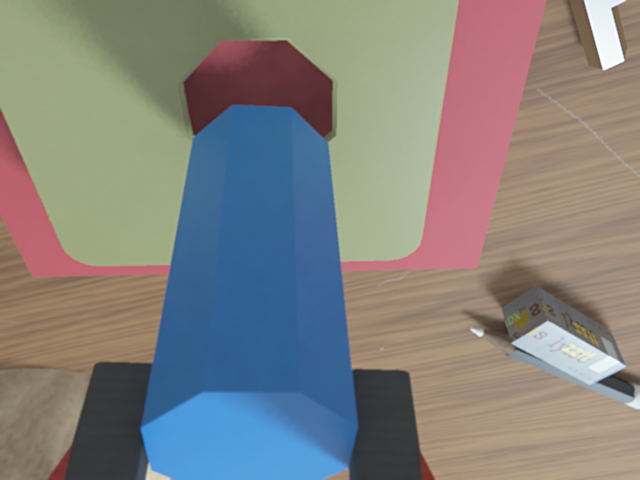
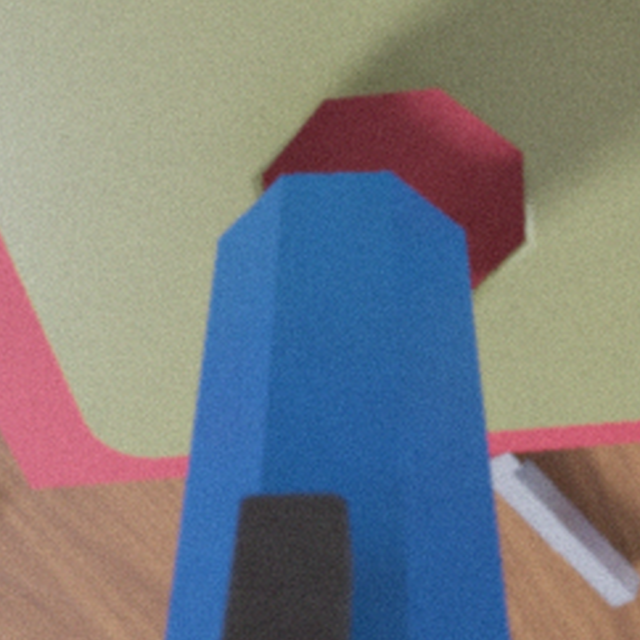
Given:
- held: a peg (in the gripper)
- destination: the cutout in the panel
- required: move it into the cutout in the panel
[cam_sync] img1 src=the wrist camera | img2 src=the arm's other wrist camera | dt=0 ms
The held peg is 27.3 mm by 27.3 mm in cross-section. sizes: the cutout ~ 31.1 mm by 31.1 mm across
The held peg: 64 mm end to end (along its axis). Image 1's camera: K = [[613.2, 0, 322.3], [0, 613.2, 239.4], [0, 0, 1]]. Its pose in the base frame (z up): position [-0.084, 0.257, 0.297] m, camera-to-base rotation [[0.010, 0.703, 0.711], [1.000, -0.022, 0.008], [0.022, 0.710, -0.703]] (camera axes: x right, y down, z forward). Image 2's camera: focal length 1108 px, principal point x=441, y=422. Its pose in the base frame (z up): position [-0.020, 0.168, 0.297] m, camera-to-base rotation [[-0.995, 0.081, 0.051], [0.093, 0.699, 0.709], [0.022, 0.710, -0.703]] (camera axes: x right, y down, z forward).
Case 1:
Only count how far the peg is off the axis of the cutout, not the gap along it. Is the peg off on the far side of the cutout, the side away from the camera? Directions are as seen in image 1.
Yes

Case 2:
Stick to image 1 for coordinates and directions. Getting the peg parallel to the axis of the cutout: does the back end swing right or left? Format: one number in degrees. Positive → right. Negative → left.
-1

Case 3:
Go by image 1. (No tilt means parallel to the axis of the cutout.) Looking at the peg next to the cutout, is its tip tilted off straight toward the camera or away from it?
Its tip is tilted off away from the camera.
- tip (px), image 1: x=261, y=163
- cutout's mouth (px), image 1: x=259, y=110
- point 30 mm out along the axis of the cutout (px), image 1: x=251, y=204
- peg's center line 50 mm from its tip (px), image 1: x=254, y=362
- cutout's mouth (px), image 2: x=397, y=214
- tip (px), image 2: x=344, y=274
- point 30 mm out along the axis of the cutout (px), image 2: x=395, y=385
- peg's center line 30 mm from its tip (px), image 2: x=343, y=474
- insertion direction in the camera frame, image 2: [-0.02, -0.71, 0.70]
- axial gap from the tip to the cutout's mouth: 11 mm
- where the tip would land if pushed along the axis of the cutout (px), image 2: x=348, y=220
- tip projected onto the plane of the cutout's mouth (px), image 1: x=263, y=133
